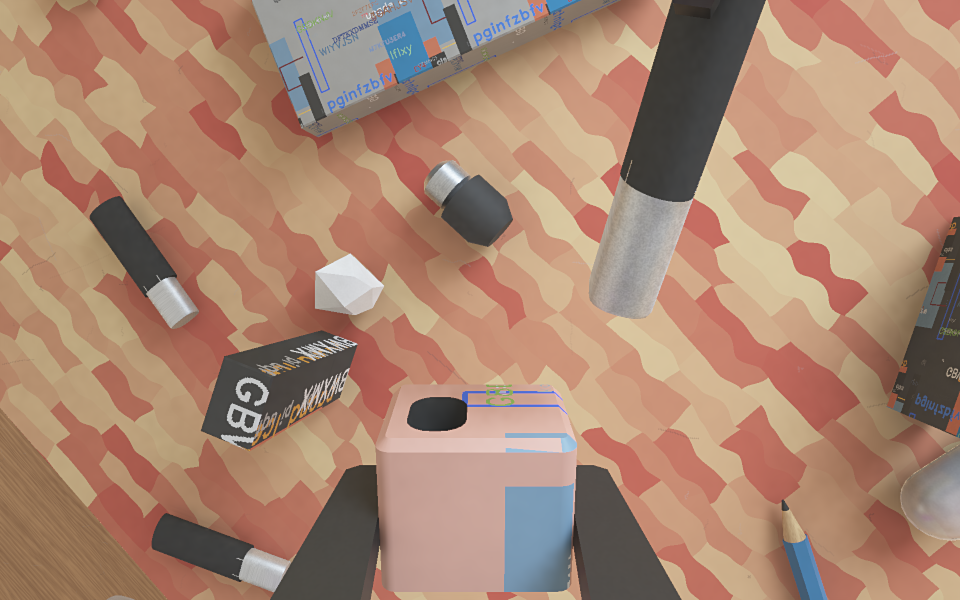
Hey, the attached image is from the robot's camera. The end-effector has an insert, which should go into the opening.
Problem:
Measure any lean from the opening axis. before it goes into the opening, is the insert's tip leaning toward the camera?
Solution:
no
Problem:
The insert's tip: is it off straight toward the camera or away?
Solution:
Away, by 13°.
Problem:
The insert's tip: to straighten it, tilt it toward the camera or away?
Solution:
Toward, by 13°.
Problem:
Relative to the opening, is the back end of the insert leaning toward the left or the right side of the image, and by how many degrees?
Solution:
Toward the right side, 12 degrees
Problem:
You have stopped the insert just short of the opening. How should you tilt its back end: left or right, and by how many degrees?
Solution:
Left, 12°
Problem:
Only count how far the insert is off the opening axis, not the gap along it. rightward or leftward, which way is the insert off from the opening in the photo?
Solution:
rightward
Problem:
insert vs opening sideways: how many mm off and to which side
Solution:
28 mm, right
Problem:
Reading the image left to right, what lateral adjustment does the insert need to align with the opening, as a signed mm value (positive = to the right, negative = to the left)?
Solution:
-28 mm
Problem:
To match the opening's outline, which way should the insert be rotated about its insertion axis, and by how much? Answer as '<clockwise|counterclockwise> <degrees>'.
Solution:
counterclockwise 9
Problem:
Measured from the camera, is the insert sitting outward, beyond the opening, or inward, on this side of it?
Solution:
Inward
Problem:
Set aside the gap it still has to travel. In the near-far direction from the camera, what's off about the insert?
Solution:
It's too near the camera.
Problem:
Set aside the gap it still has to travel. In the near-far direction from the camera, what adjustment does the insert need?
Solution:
Move it farther from the camera.
